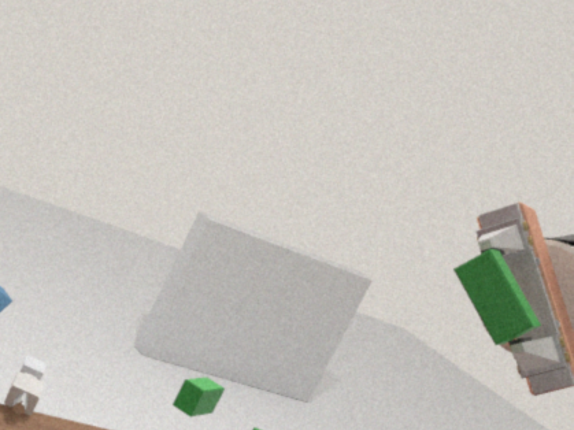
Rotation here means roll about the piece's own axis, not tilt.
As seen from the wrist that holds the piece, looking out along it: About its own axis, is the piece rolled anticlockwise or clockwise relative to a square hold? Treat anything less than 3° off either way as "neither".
clockwise
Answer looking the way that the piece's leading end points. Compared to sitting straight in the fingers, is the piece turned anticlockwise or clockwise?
clockwise
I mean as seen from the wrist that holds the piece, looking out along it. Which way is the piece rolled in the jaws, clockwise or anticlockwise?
clockwise
